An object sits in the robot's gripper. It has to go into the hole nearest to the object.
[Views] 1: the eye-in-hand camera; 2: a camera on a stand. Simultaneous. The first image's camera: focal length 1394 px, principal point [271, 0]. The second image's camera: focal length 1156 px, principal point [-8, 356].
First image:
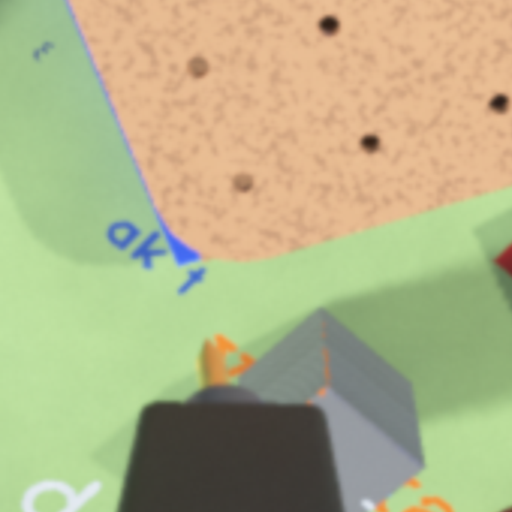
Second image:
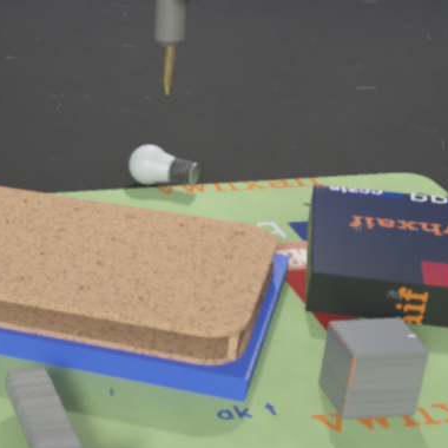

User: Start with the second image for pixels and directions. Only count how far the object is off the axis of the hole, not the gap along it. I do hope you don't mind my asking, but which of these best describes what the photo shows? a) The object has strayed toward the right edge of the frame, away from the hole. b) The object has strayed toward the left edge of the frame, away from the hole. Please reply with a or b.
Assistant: a

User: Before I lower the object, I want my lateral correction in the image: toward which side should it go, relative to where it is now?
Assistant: The left.

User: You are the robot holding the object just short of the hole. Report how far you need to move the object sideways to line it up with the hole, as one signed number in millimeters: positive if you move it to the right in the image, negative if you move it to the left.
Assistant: -2.1 mm

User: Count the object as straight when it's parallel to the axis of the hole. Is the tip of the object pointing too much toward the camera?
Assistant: Yes

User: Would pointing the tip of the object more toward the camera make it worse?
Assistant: Yes

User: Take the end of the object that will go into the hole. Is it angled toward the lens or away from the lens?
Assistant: Toward the lens

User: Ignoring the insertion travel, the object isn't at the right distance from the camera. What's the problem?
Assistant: It's too far from the camera.

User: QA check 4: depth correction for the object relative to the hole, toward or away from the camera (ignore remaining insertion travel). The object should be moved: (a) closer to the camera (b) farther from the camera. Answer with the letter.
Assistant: a

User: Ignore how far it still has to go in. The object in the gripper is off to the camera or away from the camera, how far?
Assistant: Away from the camera, 3.2 mm.

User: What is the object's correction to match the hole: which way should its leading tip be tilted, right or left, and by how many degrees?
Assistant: Left, 2 degrees

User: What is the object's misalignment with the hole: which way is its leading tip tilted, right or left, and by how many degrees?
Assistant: Right, 2 degrees

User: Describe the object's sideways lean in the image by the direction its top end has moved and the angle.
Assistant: Left, 2°
